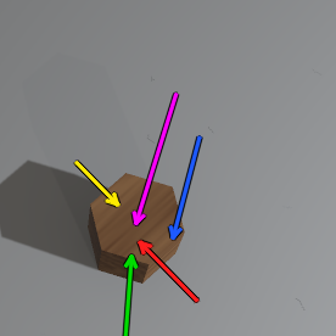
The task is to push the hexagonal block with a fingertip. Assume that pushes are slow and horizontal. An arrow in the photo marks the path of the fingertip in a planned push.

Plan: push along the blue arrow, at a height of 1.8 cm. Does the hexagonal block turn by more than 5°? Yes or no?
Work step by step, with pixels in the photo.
The push goes from [199, 137] to [173, 237].
In the photo, it goes mostly down.
The center of mass is at [134, 229].
The push's line passes right of the center of mass.
Pushing down, right of the center of mass, turns it clockwise.
Answer: Yes
